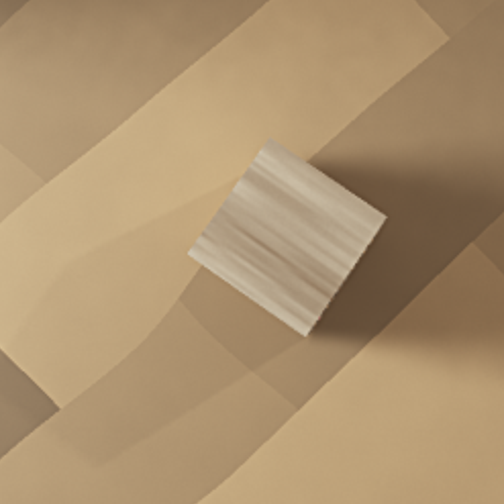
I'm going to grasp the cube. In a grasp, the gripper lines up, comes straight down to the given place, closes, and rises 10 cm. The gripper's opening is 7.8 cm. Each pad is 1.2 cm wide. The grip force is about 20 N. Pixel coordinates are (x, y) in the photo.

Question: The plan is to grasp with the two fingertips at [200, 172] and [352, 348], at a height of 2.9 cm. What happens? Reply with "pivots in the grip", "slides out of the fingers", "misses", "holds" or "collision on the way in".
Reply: holds
